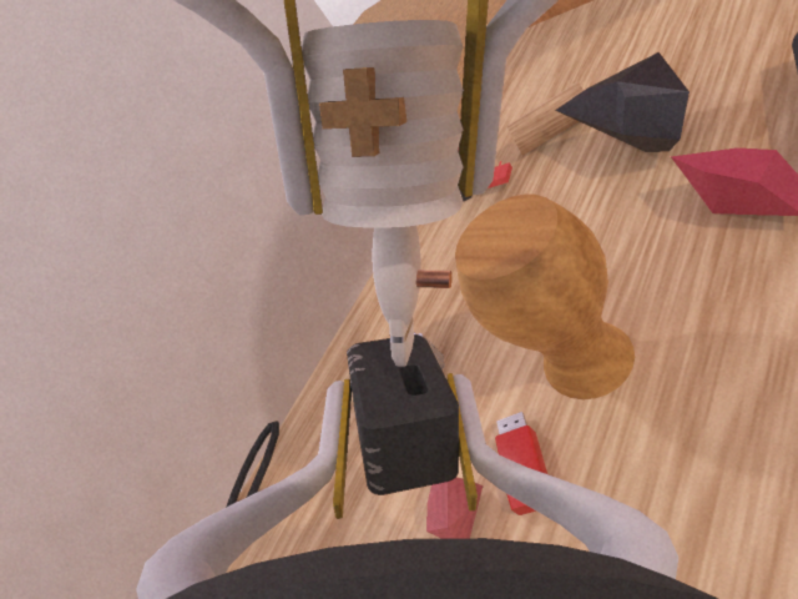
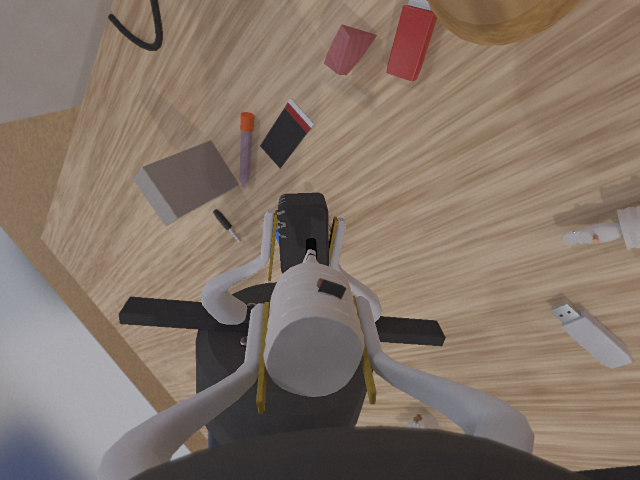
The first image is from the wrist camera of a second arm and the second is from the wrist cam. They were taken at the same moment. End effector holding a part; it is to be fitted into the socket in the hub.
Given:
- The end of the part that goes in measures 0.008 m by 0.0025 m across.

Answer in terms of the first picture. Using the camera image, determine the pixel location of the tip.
(403, 356)
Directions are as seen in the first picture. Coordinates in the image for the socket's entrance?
(413, 378)
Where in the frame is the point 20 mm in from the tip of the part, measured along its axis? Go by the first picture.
(396, 248)
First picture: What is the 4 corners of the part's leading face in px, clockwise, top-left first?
(402, 347), (412, 348), (405, 366), (395, 366)
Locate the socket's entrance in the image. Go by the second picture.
(311, 250)
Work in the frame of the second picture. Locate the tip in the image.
(307, 257)
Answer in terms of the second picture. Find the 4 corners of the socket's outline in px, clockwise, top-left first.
(305, 238), (316, 238), (317, 262), (306, 263)
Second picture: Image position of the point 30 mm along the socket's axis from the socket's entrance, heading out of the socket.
(315, 296)
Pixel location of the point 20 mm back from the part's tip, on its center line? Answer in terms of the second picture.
(309, 287)
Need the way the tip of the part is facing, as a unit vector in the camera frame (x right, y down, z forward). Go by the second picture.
[-0.06, -0.37, 0.93]
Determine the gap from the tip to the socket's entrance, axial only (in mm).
5
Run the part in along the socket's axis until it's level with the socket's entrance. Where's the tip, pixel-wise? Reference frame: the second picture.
(307, 251)
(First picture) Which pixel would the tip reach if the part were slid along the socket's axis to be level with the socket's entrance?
(405, 380)
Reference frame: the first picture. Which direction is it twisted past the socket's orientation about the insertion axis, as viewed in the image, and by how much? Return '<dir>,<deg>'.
clockwise,24
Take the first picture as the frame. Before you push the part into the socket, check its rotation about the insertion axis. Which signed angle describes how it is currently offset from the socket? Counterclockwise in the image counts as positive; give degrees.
-24°
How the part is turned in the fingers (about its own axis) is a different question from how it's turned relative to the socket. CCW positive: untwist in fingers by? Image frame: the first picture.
+25°
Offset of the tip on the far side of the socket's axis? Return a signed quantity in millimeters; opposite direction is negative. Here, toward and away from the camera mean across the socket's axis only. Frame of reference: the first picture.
0
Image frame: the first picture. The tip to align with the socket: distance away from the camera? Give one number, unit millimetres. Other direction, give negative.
0
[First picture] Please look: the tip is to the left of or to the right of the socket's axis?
Left
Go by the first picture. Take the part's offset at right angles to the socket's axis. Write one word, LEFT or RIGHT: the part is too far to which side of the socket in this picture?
LEFT
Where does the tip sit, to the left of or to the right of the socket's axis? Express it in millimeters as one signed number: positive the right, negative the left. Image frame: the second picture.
-1
